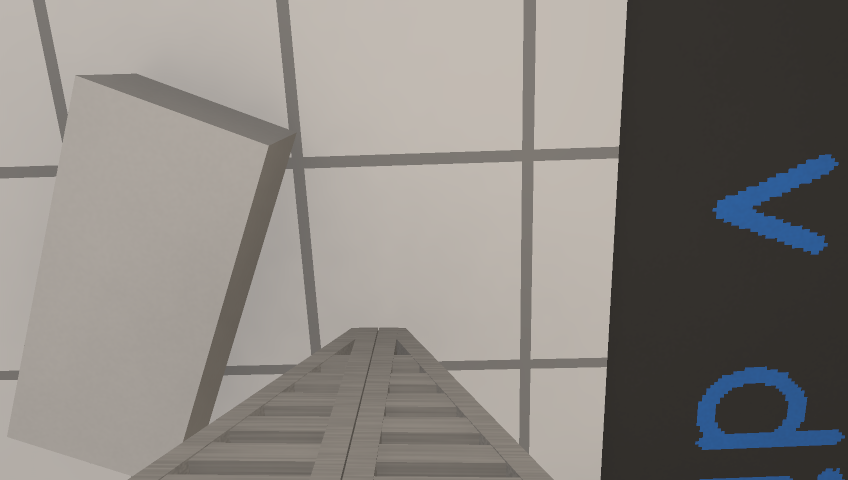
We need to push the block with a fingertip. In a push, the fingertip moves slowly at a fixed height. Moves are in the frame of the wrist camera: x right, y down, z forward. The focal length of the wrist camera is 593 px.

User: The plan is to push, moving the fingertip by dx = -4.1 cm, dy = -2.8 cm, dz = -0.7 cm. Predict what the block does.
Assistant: It slides, and turns counterclockwise by about 35° (seen from above).

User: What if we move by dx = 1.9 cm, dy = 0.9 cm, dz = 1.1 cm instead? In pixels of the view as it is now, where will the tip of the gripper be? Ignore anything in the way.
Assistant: (485, 399)
